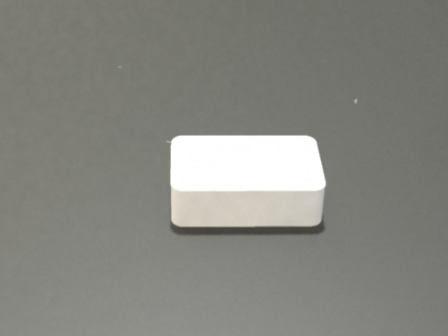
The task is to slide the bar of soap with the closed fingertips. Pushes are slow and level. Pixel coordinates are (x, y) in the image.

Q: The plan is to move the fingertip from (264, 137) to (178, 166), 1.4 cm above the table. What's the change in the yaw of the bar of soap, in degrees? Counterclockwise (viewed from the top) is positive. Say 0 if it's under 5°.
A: 21
